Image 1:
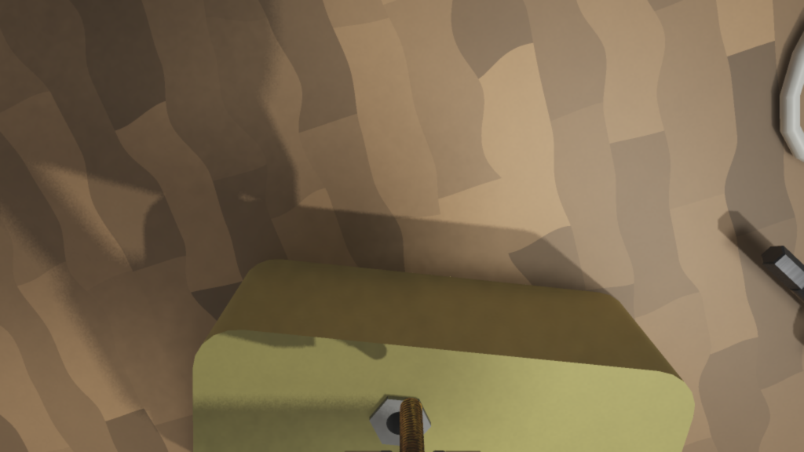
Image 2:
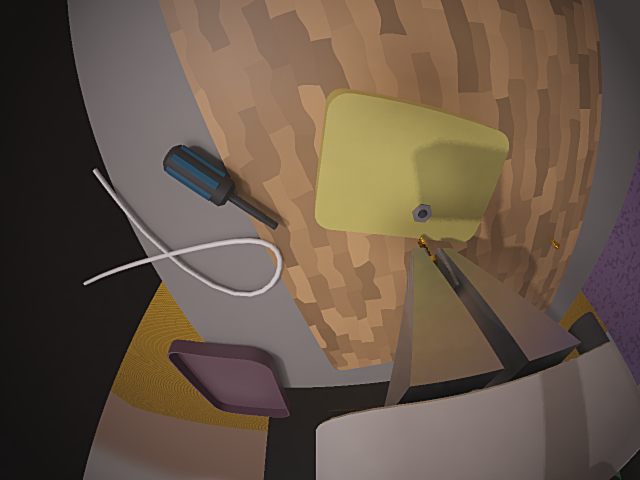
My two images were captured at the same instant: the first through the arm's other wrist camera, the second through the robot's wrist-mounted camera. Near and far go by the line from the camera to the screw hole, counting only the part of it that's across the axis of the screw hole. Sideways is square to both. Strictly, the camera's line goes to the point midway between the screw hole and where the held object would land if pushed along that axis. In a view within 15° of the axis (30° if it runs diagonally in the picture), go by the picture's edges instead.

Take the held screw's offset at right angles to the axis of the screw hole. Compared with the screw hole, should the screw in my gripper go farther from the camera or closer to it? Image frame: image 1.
It should go farther from the camera.
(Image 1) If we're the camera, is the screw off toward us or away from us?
toward us
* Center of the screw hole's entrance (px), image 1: x=400, y=423
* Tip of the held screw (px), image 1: x=410, y=407
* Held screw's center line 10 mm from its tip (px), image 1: x=411, y=445
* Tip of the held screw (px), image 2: x=420, y=240
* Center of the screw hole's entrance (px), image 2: x=422, y=213
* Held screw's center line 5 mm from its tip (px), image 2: x=423, y=245
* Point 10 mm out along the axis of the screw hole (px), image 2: x=428, y=223
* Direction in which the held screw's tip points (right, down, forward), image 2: [0.00, -0.59, 0.81]
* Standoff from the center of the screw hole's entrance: 9.4 mm
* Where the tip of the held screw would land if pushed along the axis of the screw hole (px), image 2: x=415, y=230
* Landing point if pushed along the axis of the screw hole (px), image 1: x=410, y=376
